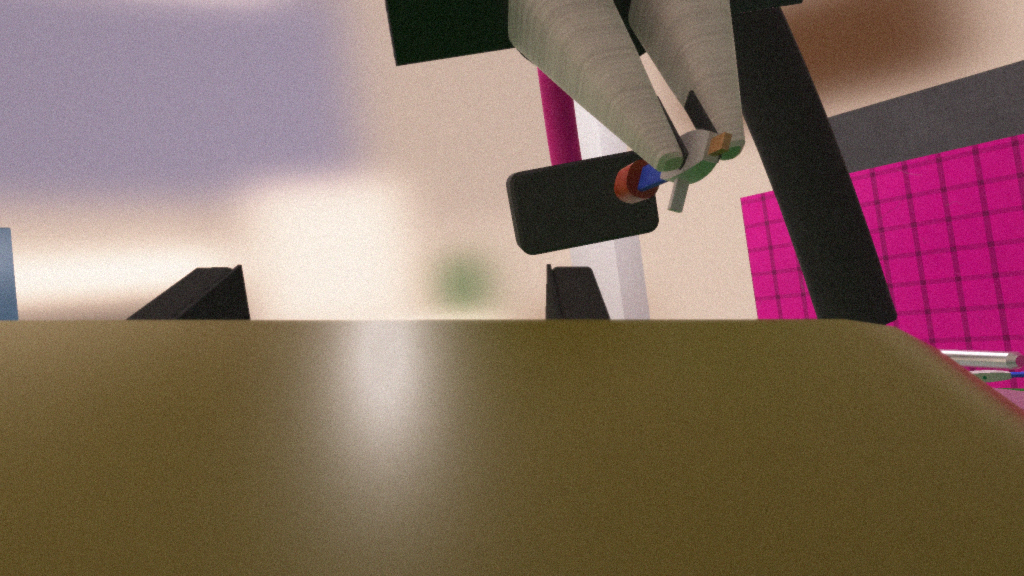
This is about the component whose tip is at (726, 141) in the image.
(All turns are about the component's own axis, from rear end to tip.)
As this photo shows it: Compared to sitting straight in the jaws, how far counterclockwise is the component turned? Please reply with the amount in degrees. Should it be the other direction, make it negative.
-26
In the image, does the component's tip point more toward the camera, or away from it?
toward
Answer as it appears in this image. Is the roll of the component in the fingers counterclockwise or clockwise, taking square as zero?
clockwise
